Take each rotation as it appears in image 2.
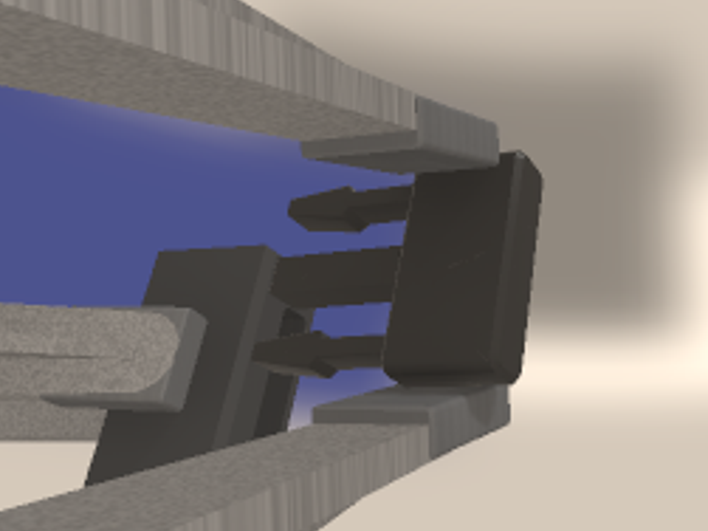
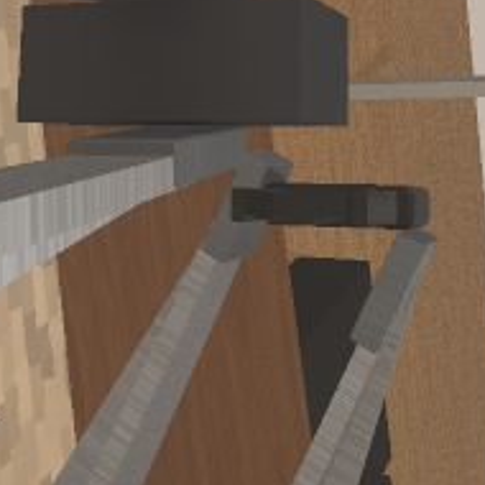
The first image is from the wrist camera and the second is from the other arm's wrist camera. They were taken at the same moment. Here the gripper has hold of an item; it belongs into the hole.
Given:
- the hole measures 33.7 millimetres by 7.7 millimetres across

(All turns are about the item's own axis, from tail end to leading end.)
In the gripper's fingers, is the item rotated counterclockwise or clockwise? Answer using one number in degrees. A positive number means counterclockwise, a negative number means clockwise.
25
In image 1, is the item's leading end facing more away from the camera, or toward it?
away
